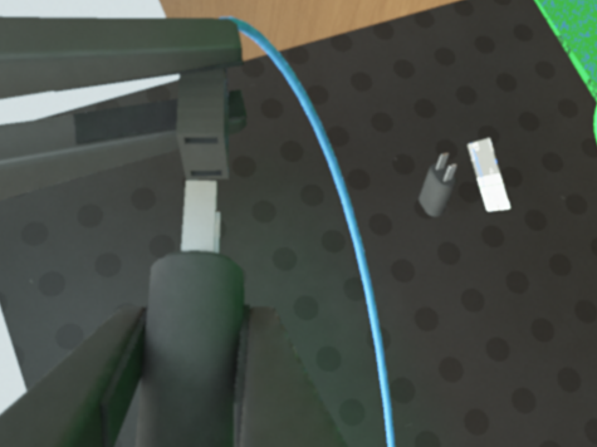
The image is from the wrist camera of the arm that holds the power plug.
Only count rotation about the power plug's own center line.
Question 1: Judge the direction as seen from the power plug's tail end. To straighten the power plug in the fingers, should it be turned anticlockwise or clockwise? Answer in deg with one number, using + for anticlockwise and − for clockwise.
0
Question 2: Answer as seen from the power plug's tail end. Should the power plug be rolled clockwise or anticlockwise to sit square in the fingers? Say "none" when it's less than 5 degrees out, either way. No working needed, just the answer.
none
